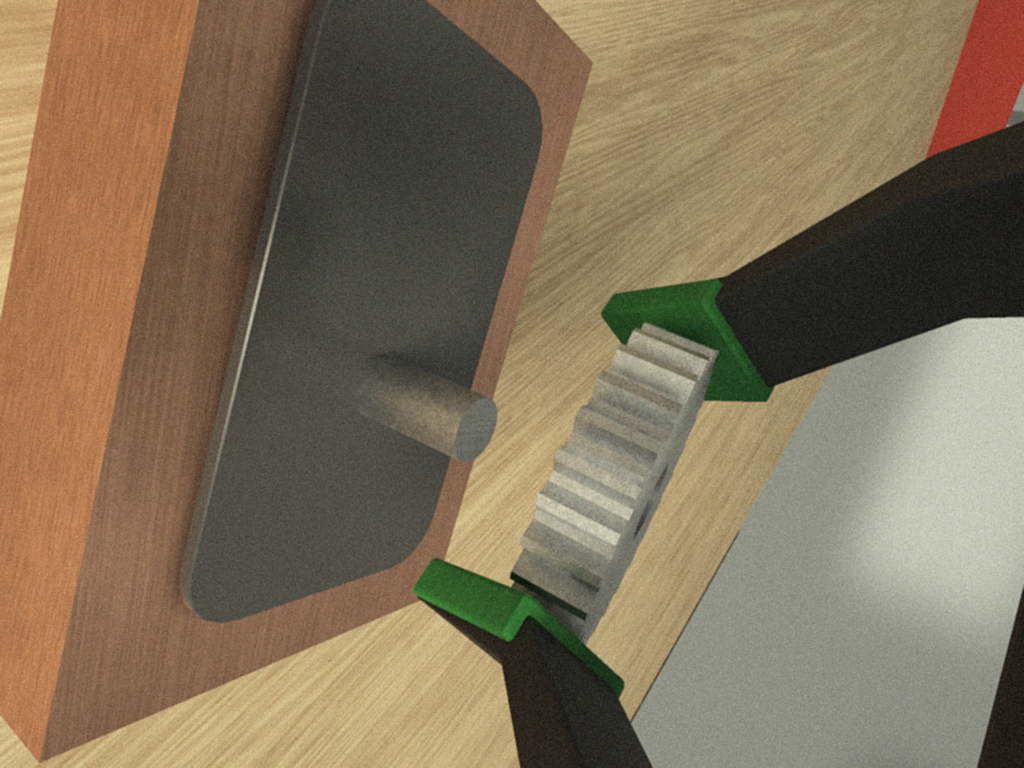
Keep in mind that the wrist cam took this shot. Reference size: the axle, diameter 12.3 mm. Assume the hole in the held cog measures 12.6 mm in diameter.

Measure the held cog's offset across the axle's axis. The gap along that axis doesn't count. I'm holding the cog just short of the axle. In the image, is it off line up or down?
up
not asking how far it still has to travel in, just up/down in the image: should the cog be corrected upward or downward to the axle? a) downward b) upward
a
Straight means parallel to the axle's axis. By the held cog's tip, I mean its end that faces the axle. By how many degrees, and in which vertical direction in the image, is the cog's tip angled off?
2° up
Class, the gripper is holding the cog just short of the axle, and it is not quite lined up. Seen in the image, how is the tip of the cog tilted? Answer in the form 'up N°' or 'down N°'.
up 2°
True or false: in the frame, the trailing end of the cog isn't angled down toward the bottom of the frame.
False
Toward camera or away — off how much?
2.8 mm toward the camera.
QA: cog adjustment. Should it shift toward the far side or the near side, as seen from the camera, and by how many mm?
Far side, 2.8 mm
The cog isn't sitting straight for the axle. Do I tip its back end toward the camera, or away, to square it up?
Toward
